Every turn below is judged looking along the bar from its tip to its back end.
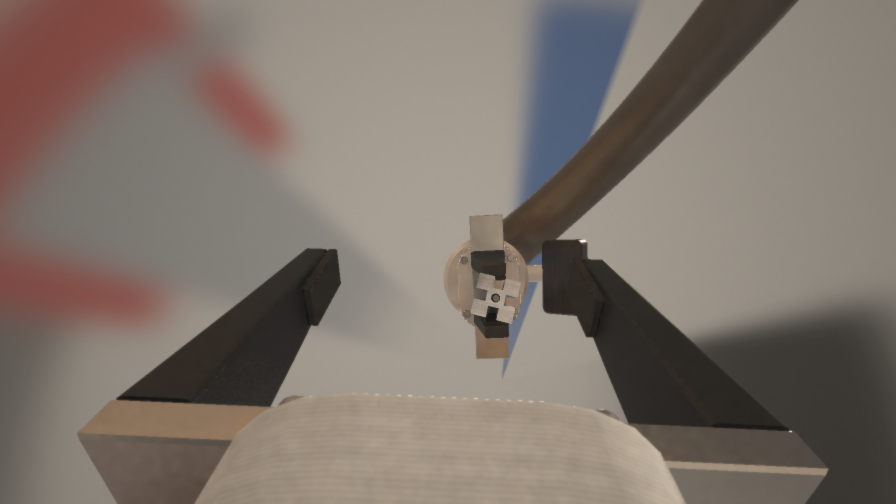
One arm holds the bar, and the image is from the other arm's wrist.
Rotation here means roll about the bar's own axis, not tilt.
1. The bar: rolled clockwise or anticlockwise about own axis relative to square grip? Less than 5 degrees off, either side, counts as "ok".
Clockwise
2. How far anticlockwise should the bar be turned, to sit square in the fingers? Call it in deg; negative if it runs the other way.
16
